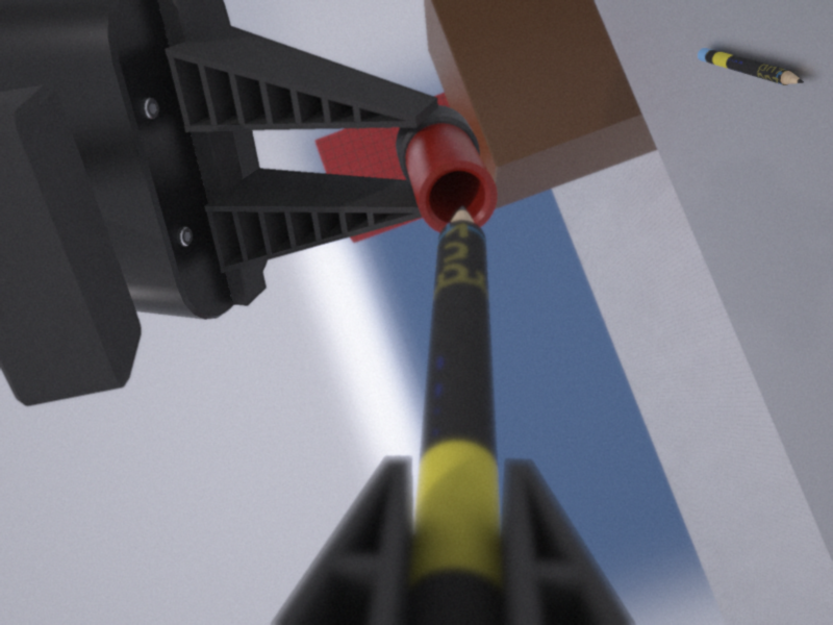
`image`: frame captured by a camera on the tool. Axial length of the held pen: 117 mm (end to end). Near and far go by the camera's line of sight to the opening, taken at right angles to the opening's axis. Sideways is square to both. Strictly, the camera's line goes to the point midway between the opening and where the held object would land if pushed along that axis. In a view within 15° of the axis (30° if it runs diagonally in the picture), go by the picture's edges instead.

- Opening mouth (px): (458, 199)
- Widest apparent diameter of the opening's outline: 58 px
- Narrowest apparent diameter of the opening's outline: 53 px
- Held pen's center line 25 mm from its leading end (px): (461, 264)
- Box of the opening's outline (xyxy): [429, 171, 486, 225]
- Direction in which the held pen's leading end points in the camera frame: [0.06, -0.50, 0.86]
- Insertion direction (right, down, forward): [-0.11, -0.49, 0.86]
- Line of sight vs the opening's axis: 23 deg
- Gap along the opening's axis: 8 mm
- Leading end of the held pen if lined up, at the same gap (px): (463, 212)
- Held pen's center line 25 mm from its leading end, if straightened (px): (485, 263)
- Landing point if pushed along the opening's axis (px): (456, 195)

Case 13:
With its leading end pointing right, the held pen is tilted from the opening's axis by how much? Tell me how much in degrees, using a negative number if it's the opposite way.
9

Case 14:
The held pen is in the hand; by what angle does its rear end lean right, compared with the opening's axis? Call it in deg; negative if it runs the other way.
-9

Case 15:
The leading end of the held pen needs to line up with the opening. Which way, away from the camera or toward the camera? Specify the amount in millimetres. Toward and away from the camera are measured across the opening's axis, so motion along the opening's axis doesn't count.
1 mm away
